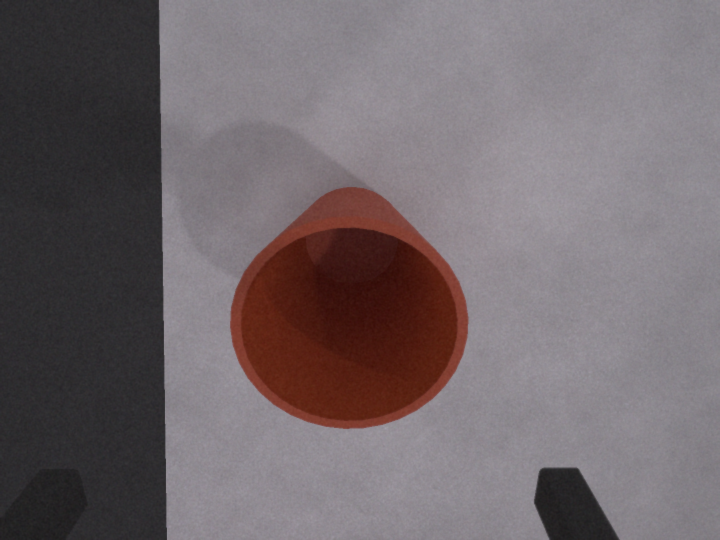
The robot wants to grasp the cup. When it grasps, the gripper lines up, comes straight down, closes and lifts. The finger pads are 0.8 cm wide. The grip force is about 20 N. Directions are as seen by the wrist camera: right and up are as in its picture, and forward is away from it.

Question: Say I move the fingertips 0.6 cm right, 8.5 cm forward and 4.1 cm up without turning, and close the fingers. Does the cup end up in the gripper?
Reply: Yes
